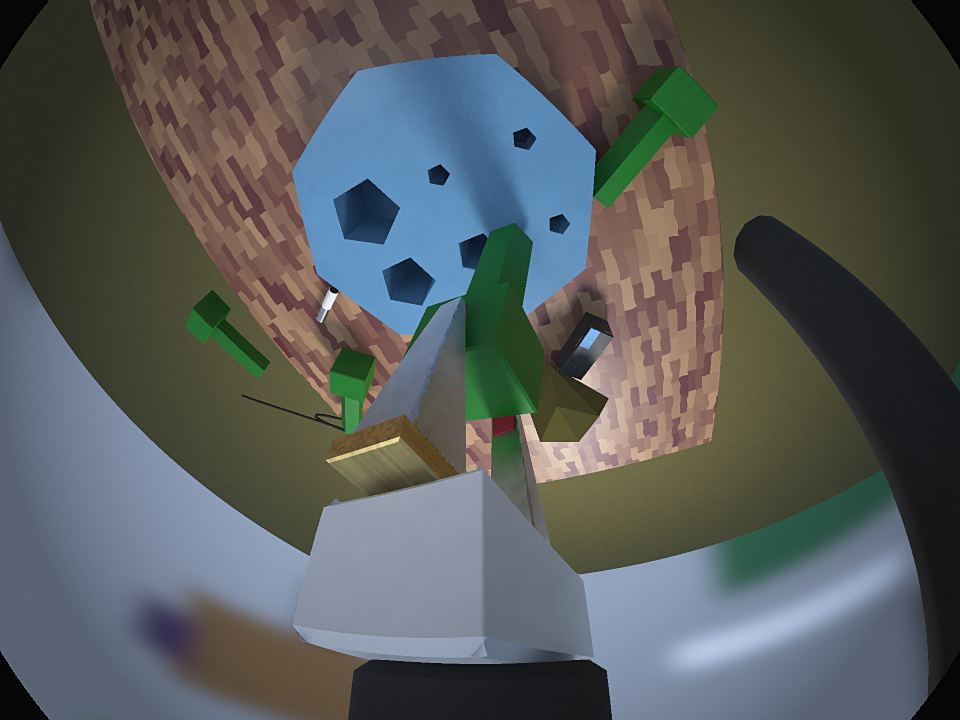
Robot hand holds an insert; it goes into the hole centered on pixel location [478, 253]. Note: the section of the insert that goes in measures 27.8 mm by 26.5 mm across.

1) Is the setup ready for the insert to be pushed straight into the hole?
Not yet. Swing the insert's tail end 6.5° right and 7.8° toward the camera, pivoting on its tip. Move the insert 20 mm left and 13 mm away from the camera. Then guide it straight in.
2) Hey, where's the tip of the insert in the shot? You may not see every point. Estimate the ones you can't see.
[510, 241]
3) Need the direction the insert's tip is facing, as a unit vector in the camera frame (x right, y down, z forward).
[0.20, -0.73, 0.66]
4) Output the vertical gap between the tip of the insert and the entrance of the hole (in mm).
5 mm
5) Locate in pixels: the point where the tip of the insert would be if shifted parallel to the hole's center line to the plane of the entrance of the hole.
[510, 239]
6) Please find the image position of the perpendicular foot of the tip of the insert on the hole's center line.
[478, 256]
